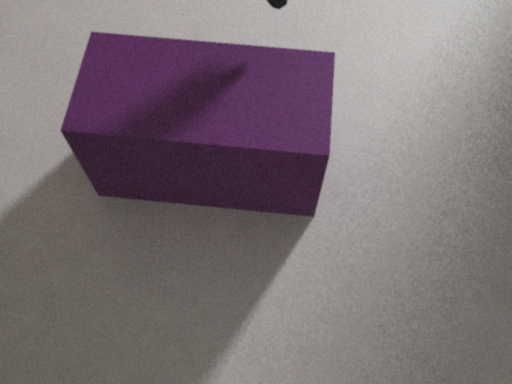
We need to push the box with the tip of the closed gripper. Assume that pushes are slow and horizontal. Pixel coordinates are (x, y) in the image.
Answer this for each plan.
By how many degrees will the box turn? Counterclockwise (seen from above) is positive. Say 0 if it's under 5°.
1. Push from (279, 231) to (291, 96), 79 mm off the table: 33
